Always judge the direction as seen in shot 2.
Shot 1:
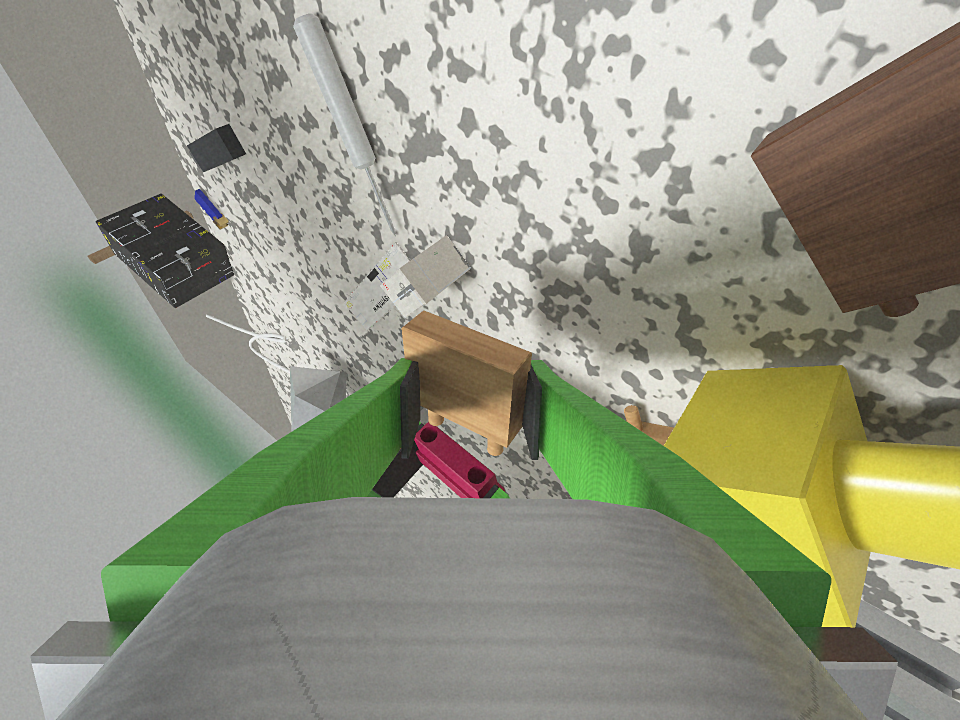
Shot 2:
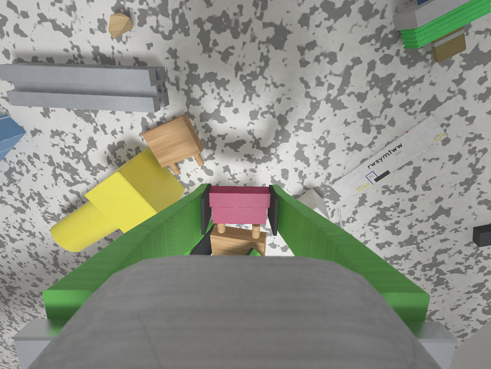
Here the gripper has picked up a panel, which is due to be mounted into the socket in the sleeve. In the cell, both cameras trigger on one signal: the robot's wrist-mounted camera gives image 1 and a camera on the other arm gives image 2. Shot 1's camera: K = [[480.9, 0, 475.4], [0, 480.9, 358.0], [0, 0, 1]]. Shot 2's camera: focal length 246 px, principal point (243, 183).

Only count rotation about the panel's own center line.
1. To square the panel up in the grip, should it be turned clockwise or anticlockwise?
clockwise
